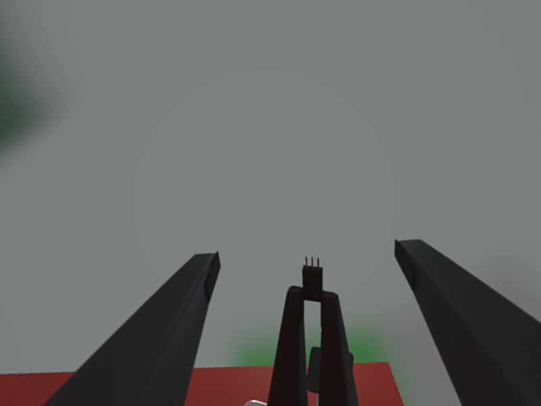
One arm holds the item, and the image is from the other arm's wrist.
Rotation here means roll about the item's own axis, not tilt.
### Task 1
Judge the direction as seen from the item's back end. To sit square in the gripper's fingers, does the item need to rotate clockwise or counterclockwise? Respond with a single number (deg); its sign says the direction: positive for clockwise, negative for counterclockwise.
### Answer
-4
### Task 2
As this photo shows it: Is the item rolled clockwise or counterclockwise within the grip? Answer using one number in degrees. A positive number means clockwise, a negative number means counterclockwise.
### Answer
-4
